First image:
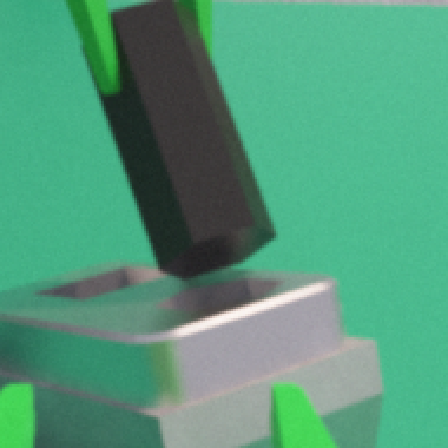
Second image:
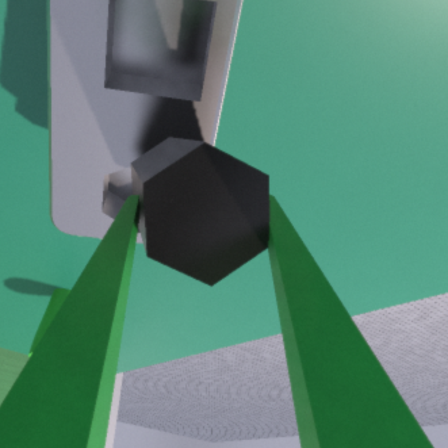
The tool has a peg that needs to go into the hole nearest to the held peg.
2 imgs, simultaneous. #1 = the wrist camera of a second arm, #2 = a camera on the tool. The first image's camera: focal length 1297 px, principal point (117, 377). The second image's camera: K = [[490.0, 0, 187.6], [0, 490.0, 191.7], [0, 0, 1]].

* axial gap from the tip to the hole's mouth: 8 mm
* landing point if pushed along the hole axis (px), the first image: (223, 280)
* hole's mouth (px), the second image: (141, 199)
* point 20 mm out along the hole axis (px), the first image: (206, 220)
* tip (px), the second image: (171, 183)
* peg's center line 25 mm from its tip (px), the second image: (180, 191)
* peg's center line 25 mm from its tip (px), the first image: (190, 174)

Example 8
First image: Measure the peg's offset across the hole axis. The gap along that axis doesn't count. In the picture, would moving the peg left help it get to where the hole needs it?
Yes

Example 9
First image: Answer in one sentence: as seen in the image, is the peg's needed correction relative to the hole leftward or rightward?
Its needed correction is leftward.
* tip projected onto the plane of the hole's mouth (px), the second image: (172, 172)

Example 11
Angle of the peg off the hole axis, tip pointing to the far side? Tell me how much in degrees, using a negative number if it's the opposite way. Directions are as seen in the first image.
-26

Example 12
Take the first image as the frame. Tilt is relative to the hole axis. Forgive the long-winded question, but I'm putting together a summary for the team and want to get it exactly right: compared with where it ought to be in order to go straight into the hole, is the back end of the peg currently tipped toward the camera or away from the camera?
Away
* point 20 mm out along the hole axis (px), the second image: (135, 228)
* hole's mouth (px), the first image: (219, 293)

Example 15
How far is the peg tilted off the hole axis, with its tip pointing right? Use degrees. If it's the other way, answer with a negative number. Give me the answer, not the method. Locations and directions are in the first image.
9

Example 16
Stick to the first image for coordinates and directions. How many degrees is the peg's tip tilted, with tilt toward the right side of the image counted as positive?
9°
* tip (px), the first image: (218, 253)
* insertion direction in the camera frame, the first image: [0.20, 0.95, 0.23]

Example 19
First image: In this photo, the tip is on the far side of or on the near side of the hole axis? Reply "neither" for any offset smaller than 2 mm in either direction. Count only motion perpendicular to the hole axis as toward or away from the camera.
far side

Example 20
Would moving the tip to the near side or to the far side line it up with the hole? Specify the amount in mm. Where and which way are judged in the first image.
near side, 18 mm

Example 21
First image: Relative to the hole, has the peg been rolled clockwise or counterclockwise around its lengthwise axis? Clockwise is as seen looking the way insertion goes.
counterclockwise

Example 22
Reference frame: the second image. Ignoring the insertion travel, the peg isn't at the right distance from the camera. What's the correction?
Move it farther from the camera.
